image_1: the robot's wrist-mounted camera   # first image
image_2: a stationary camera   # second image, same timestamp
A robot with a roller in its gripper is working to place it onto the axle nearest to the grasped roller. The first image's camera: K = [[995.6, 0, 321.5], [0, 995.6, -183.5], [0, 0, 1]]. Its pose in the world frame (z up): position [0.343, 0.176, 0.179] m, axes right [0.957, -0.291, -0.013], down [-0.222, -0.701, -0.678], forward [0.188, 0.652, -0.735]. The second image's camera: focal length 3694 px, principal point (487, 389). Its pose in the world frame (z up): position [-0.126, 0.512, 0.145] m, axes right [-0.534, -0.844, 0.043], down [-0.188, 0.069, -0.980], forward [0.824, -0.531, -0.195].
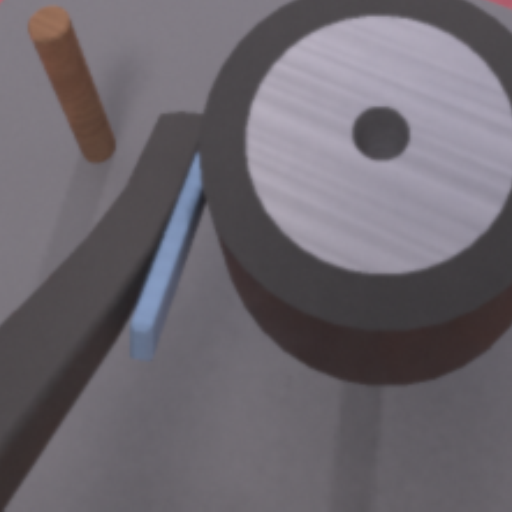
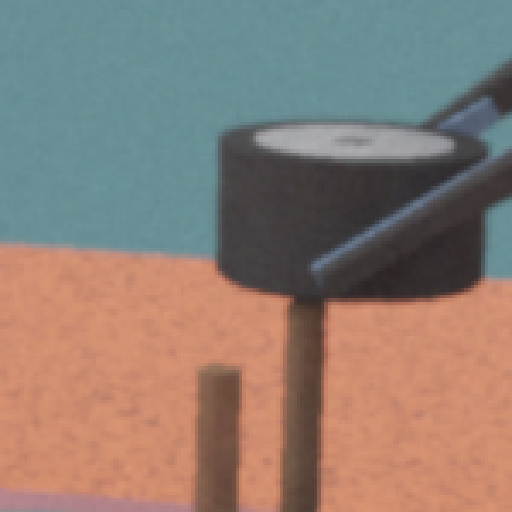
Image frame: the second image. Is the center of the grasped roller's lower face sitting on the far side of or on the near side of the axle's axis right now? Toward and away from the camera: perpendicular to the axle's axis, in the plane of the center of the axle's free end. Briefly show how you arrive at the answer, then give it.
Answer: The second image: lower end at (349, 277), axle at (306, 303)
The first image: lower end at (380, 208), axle at (381, 171)
Let g be the gap along the axis, d the offset away from the second image's camera, and s the offset to the right in the second image
s ≈ 6.6 mm
In the second image it looks 4.2 mm out along the axis: 0.98 g + 0.17 d = 4.2
In the first image it looks 0.3 mm across the axis (right is positive): 0.99 d - 0.12 s = 0.3
Solving: g = 4.1 mm, d = 1.1 mm
Answer: Far side
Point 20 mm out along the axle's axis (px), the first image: (386, 103)
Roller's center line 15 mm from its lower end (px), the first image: (380, 158)
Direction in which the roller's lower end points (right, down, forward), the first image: [0.04, 0.68, 0.73]
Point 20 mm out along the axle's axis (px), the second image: (310, 176)
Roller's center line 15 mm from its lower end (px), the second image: (353, 183)
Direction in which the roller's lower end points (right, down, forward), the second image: [-0.04, 0.97, 0.23]
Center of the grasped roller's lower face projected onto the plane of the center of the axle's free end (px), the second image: (348, 303)
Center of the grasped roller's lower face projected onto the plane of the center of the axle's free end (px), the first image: (379, 220)
